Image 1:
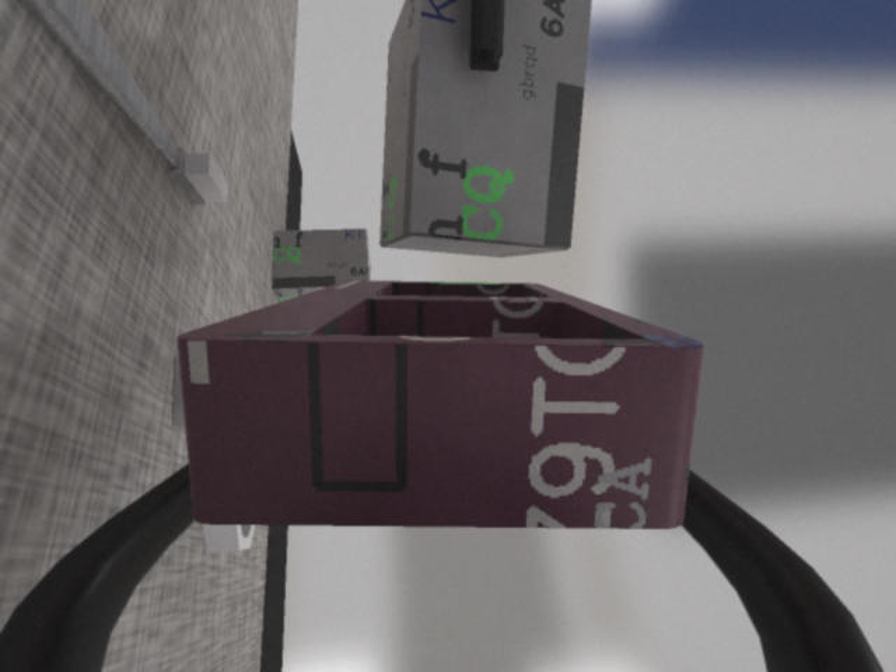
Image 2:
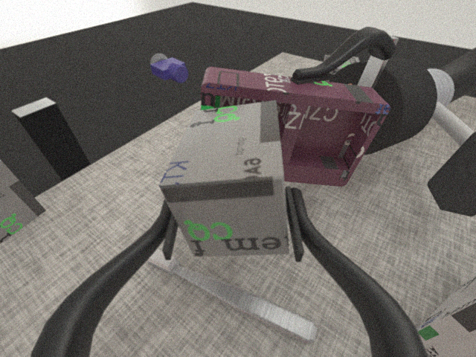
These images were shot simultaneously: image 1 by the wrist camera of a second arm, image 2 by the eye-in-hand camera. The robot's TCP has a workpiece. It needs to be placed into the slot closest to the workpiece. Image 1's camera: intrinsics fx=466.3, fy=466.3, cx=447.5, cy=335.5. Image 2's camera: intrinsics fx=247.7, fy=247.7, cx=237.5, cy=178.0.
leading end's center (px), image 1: (465, 248)
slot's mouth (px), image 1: (459, 288)
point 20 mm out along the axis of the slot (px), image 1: (461, 222)
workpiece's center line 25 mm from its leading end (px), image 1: (470, 167)
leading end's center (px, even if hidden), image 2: (241, 140)
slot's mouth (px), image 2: (247, 132)
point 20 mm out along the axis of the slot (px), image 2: (248, 150)
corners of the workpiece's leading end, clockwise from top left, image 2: (197, 111), (274, 101), (279, 165), (214, 171)
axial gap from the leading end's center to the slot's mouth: 12 mm
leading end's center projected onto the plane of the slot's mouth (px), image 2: (241, 130)
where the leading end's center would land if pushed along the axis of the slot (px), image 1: (464, 287)

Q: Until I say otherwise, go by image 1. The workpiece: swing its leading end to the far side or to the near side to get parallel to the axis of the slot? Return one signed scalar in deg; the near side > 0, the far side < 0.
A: -5

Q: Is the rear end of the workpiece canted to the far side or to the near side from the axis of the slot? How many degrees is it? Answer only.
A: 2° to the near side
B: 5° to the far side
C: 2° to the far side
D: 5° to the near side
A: B

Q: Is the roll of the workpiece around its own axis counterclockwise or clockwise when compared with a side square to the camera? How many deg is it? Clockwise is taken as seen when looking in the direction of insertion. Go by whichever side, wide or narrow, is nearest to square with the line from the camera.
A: 19° counterclockwise

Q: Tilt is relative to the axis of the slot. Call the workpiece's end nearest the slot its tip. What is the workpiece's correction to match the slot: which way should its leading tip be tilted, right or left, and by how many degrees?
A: Right, 2 degrees

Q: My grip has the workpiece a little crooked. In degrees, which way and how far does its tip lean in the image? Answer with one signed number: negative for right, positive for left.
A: 2°

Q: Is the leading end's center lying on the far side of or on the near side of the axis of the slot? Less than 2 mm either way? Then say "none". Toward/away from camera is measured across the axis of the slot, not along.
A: far side

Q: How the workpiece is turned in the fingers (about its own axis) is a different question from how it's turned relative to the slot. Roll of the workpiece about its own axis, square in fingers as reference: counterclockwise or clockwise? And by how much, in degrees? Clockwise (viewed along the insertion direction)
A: 11° counterclockwise

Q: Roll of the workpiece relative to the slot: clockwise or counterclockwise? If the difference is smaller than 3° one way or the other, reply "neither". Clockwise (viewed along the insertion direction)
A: counterclockwise

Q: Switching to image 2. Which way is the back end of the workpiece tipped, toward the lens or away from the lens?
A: Toward the lens

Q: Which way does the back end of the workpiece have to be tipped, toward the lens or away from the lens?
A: Away from the lens

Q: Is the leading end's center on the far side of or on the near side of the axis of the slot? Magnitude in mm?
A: 2 mm to the near side

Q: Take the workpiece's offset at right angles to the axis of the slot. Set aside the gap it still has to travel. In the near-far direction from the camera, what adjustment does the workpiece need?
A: Move it farther from the camera.
